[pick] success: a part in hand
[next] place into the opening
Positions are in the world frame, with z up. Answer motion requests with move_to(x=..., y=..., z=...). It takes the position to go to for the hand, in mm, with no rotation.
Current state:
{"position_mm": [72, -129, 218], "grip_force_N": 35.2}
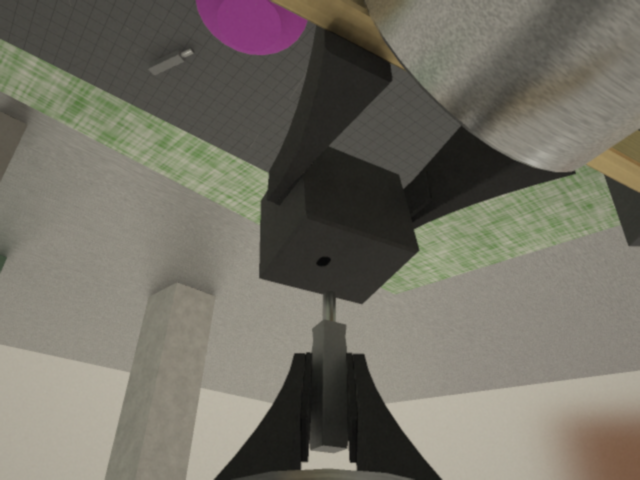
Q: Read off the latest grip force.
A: 35.2 N

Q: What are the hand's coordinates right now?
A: [72, -129, 218]
